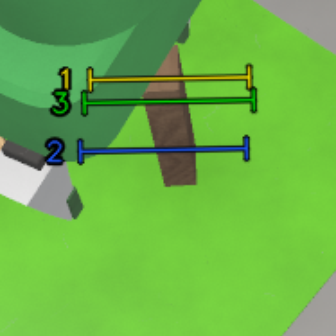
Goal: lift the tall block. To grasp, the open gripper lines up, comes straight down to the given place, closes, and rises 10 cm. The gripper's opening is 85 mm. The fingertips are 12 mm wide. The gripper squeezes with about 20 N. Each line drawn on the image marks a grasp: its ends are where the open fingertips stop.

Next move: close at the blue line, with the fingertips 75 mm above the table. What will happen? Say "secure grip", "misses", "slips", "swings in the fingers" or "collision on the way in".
misses
